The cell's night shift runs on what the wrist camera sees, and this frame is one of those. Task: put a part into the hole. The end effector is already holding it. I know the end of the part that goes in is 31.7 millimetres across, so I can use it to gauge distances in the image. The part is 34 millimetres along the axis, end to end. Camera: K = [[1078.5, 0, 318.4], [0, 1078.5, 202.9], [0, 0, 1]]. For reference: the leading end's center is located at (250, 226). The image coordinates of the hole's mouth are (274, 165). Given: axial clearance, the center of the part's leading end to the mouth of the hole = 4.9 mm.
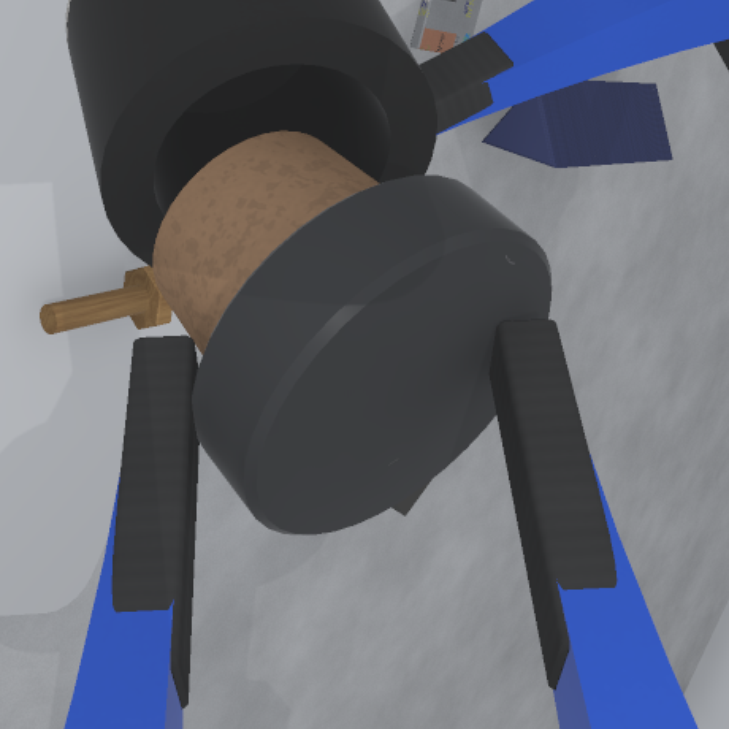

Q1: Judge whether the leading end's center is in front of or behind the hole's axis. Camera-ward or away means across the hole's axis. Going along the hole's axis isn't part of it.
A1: Behind

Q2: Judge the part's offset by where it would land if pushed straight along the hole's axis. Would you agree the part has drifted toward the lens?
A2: No

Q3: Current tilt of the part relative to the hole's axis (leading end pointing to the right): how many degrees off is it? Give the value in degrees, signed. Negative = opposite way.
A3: -19

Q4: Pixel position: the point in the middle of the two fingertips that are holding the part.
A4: (345, 354)

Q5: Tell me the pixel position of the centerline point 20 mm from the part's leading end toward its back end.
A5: (339, 318)

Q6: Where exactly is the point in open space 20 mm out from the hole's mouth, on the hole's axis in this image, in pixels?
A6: (317, 271)

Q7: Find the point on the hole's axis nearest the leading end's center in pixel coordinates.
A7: (284, 189)

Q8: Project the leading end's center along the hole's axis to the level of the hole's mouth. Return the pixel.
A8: (241, 202)

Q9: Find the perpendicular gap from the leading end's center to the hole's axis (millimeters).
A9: 7
